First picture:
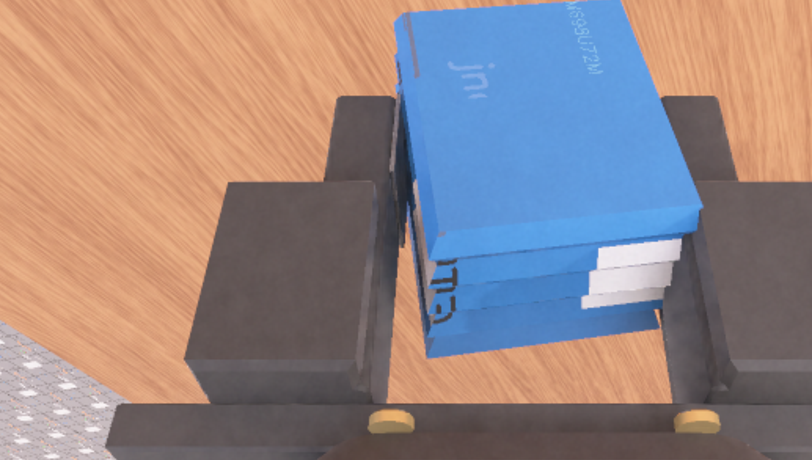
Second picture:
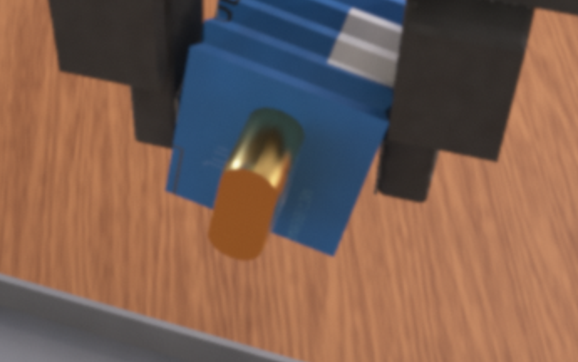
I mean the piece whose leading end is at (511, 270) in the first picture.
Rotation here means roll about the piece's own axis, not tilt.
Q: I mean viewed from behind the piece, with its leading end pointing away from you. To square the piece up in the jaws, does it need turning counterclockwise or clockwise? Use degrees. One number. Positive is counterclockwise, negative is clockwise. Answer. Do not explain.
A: -9.7

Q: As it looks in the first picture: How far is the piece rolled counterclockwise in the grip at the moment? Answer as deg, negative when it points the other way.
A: 9.7

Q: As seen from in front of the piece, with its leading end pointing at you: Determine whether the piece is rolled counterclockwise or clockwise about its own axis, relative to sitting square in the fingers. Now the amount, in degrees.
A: Clockwise, 9.7 degrees

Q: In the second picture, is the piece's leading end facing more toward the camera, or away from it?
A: Toward
